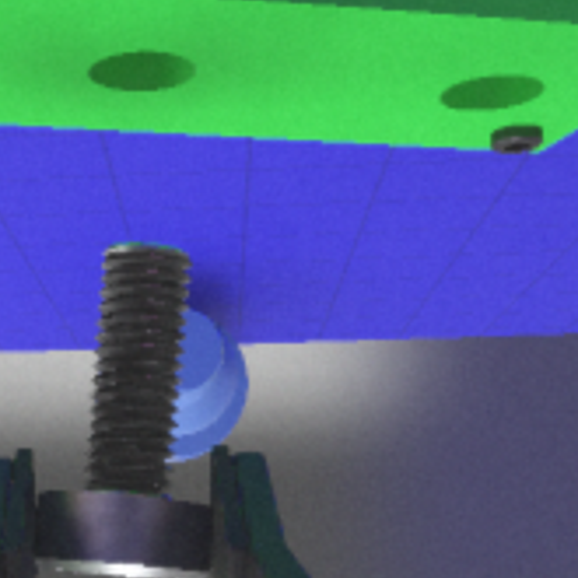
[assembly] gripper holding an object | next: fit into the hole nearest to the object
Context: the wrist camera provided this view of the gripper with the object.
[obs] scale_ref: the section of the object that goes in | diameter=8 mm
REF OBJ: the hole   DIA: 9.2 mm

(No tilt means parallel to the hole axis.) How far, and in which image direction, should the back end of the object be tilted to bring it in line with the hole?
6° to the right
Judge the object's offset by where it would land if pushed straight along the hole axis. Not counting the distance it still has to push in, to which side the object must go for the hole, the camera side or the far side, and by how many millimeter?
To the camera side, 4.3 mm.
